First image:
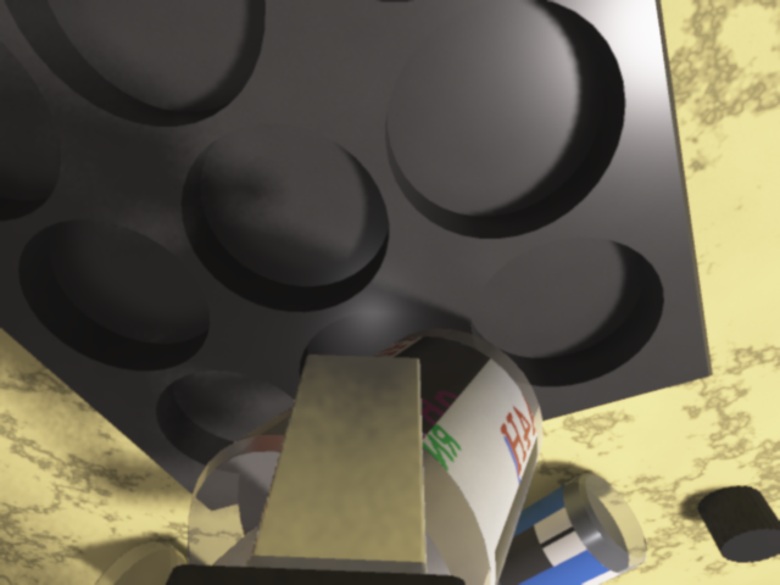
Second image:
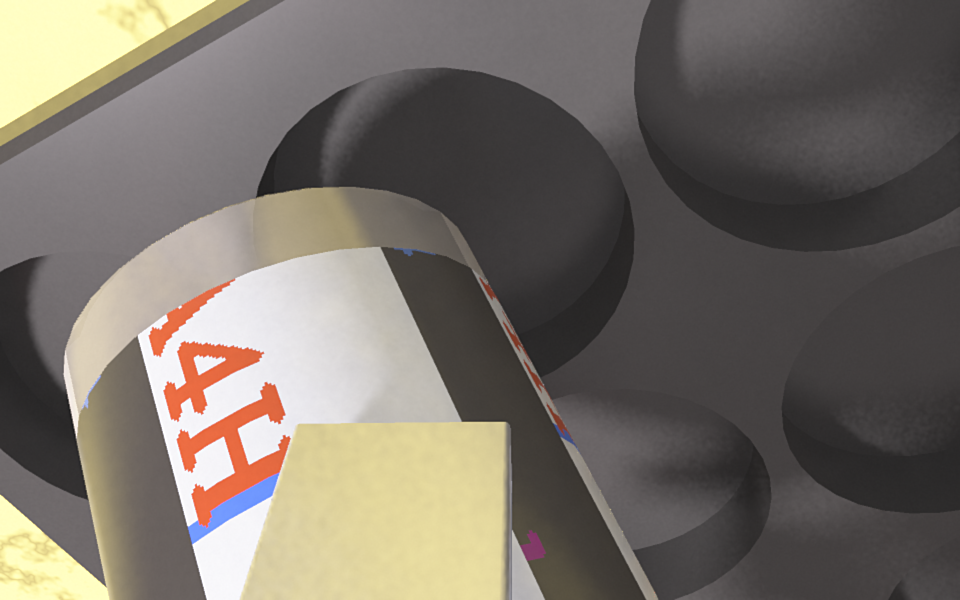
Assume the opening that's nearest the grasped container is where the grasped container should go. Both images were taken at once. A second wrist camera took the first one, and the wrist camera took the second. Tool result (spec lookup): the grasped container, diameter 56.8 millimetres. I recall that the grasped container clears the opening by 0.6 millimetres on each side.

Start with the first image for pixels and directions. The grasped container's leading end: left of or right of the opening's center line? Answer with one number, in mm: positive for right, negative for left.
22
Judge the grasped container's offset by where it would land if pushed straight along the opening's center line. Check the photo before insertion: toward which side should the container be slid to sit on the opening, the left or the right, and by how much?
The left, 22 mm
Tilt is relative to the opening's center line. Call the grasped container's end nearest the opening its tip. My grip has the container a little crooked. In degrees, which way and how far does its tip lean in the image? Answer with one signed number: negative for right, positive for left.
-23°
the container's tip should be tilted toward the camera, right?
yes
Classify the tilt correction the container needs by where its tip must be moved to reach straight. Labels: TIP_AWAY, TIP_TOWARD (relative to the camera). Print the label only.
TIP_TOWARD
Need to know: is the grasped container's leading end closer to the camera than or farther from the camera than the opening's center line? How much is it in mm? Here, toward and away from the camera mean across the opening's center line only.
0 mm
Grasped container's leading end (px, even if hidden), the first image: x=450, y=414
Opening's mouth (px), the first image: x=383, y=378
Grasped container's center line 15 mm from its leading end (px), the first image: x=433, y=435
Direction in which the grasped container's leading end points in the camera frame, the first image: [0.43, -0.17, 0.89]
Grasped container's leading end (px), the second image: x=281, y=325
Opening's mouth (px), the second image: x=443, y=251
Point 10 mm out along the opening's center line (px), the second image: x=438, y=287
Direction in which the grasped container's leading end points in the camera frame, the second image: [-0.40, -0.76, 0.52]
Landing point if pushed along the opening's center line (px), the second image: x=303, y=262
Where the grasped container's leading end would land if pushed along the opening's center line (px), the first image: x=446, y=377
